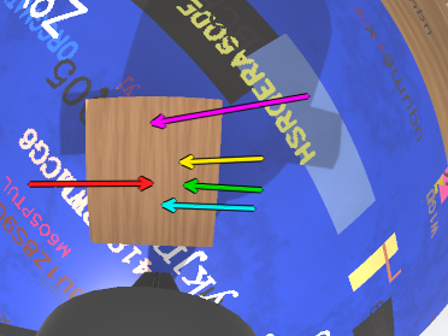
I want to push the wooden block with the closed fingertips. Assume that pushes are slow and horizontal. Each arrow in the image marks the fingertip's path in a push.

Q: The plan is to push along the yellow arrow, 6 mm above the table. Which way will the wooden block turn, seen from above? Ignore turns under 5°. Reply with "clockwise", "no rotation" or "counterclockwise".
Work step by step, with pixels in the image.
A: The push goes from [261, 158] to [182, 162].
In the image, it goes mostly left.
The center of mass is at [155, 167].
The push's line passes through the center of mass.
Pushing left, through the center of mass, slides it with almost no turn.
Answer: no rotation
